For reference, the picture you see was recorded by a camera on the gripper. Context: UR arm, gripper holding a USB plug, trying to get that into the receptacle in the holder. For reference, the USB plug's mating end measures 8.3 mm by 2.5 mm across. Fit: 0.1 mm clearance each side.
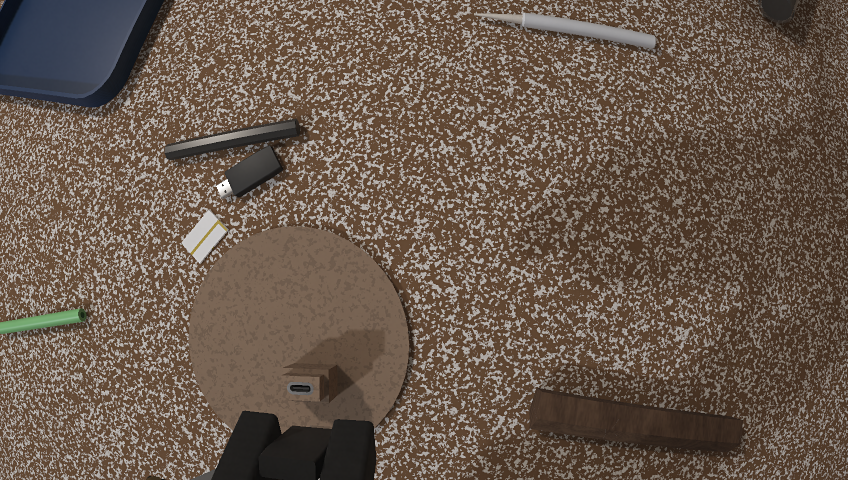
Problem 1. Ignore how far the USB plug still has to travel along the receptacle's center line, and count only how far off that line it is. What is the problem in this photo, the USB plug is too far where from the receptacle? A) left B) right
B
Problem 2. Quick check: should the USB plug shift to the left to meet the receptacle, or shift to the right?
It should shift to the left.
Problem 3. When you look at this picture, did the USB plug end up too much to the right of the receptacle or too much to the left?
right
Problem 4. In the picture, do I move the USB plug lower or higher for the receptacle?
Move it higher in the picture.
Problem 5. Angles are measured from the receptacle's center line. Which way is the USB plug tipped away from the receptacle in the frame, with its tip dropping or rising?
rising
